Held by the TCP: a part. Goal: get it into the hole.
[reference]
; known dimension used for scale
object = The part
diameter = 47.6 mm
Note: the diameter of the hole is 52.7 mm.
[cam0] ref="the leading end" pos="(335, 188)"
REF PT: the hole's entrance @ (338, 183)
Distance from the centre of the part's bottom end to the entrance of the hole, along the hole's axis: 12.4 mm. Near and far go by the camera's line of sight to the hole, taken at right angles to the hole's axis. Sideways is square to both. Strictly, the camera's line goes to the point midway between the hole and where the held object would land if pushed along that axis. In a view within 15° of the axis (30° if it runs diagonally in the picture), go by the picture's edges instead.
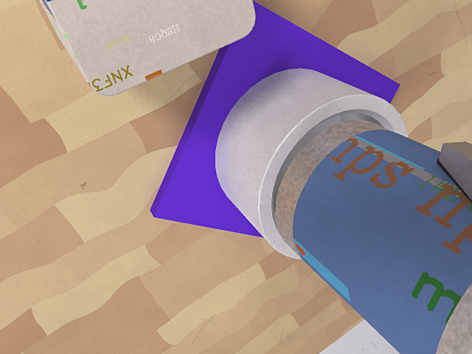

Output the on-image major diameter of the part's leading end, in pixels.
136 px
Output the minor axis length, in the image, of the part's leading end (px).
92 px
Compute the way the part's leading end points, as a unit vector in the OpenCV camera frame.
[-0.45, -0.39, 0.80]
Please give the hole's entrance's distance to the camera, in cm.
16.5 cm
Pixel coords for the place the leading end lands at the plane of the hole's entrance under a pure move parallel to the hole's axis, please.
(313, 172)
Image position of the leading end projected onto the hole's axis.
(361, 200)
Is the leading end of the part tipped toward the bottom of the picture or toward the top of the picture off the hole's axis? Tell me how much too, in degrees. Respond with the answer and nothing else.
Down, 2.1 degrees
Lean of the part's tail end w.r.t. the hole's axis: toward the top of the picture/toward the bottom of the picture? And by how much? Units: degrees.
Up, 2.1 degrees
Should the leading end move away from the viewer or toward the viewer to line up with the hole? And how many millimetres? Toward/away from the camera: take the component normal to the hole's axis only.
Away, 14 mm
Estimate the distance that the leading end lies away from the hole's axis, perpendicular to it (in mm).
14 mm
